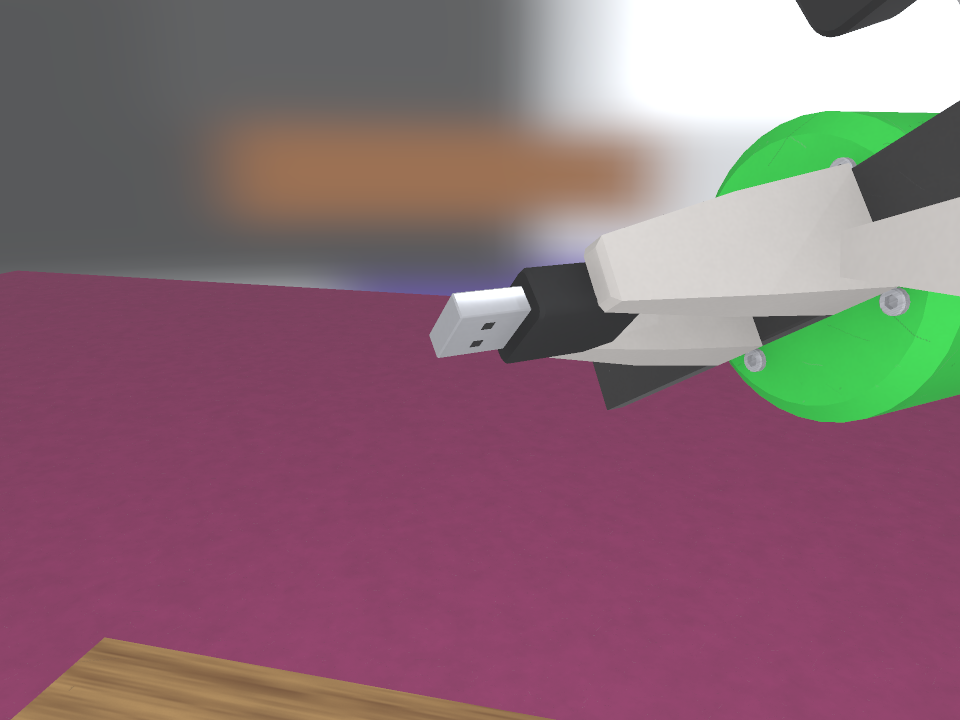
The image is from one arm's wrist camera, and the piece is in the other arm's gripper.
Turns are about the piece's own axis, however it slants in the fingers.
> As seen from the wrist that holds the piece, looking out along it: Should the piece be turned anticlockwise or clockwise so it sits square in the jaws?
Anticlockwise
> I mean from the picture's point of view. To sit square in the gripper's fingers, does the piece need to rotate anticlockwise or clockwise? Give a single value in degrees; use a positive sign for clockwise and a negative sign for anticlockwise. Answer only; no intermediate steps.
12
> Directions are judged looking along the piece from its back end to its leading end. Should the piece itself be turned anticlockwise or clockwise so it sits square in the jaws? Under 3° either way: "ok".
Anticlockwise
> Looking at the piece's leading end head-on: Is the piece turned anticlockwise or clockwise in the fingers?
Anticlockwise
